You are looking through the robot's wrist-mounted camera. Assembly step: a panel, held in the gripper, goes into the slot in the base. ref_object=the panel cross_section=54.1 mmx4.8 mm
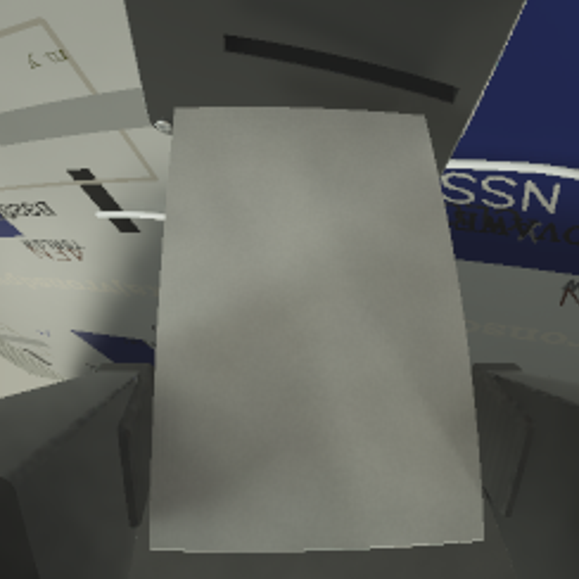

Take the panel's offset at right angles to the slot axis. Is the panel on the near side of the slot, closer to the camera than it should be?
No

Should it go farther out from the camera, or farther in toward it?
Farther in toward the camera, 3.6 mm.

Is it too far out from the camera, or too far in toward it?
Too far out from the camera, 3.6 mm.

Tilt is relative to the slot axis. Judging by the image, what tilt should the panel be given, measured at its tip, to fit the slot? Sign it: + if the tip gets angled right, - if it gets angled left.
15°

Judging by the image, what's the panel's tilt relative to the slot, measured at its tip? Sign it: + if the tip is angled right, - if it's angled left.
-15°

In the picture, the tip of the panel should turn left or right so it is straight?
right

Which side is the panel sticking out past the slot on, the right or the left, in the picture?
left
